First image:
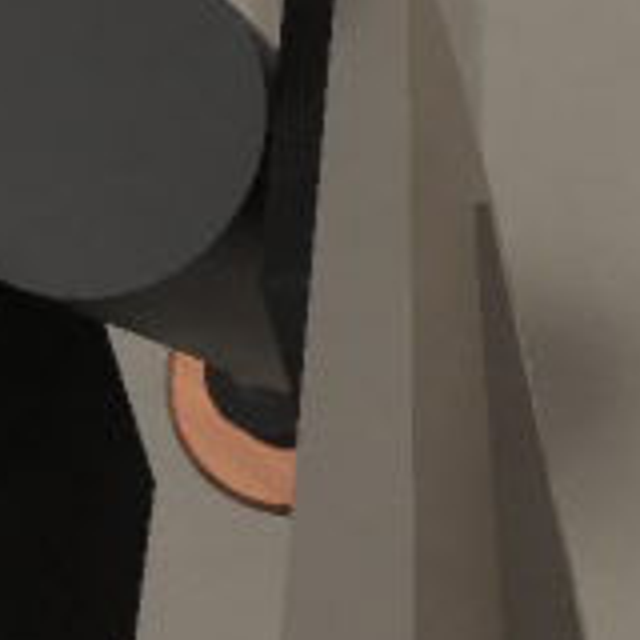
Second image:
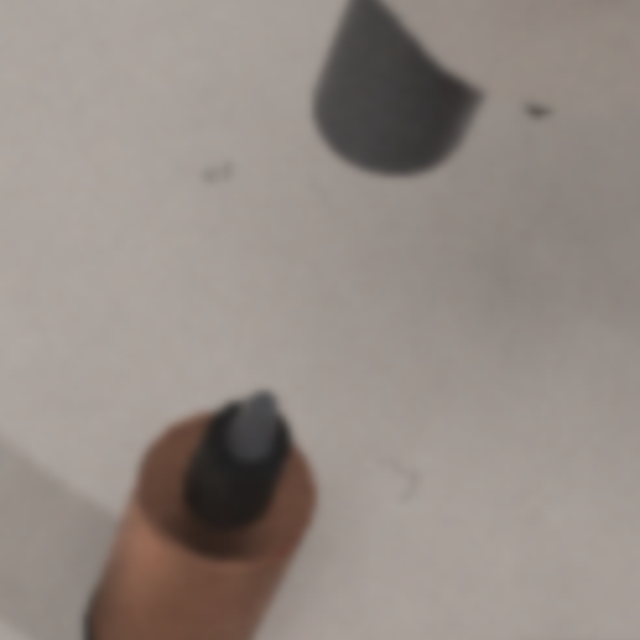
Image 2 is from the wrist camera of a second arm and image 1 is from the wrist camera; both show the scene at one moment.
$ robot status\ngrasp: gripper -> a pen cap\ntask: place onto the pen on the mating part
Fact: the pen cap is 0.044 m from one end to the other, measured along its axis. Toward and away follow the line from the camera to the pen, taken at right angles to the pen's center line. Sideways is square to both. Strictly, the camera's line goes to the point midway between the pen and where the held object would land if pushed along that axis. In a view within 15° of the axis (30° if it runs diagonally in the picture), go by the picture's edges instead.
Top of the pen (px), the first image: [249, 360]
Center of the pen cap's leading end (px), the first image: [310, 265]
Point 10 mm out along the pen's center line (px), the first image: [214, 345]
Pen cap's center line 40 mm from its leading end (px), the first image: [112, 132]
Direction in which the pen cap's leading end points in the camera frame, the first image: [0.15, 0.22, 0.97]
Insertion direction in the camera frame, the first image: [0.15, 0.22, 0.97]
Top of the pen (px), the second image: [263, 403]
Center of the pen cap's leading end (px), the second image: [390, 110]
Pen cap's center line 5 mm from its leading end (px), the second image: [408, 67]
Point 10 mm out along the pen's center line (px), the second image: [291, 338]
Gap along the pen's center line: 28.5 mm
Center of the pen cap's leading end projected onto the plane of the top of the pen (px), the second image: [299, 322]
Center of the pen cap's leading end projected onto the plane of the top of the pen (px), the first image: [396, 322]

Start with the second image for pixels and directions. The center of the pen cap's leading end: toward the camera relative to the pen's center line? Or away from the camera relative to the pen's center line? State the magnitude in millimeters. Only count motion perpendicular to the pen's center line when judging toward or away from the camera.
Away, 8.2 mm

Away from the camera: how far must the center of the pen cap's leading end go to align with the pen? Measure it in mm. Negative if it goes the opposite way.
-8.2
